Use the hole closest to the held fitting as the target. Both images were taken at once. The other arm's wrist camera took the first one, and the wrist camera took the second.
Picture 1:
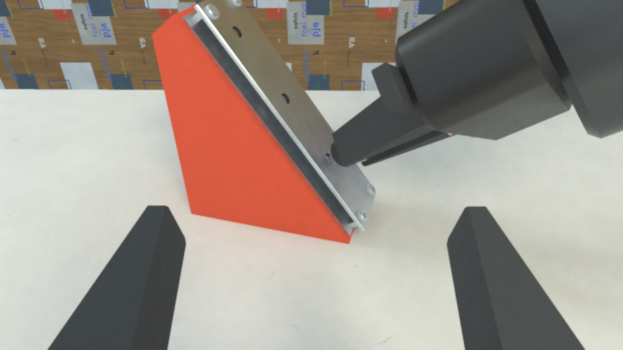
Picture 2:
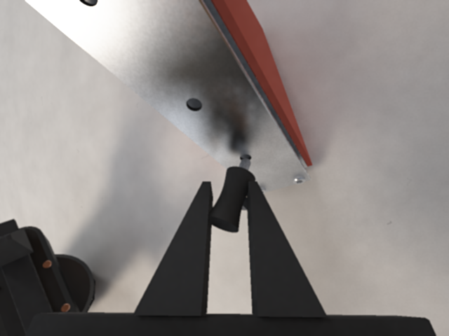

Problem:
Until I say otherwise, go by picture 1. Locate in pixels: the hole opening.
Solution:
x=329, y=158
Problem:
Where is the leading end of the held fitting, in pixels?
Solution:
x=331, y=159
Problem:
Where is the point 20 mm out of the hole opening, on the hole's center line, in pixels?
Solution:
x=361, y=142
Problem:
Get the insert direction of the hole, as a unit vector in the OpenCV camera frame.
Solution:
[-0.77, 0.36, 0.53]
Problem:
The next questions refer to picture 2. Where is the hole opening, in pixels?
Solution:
x=245, y=157
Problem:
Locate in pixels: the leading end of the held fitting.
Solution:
x=246, y=160
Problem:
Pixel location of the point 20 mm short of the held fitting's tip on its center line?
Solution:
x=233, y=195
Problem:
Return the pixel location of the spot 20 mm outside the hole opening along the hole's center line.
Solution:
x=247, y=194
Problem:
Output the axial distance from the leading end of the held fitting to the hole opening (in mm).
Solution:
1 mm
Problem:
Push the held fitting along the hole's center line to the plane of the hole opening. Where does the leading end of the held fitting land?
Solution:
x=246, y=159
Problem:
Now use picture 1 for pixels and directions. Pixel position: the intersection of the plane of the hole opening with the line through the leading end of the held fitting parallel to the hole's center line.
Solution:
x=330, y=160
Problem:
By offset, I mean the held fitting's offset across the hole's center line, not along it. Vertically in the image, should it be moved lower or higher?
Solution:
Higher
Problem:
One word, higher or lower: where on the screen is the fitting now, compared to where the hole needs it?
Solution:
lower
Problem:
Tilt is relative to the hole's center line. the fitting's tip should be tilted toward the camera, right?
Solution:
yes
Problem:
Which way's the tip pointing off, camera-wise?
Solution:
Away from the camera.
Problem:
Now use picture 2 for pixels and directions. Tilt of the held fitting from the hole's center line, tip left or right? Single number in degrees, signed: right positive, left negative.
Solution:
20
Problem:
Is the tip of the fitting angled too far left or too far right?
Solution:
Too far right
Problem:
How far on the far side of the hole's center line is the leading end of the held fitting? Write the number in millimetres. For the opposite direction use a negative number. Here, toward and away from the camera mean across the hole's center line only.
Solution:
1
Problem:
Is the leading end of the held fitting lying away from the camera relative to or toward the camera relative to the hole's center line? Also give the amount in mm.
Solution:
Away, 1 mm
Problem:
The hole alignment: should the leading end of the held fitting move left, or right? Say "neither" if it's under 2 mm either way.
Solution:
neither
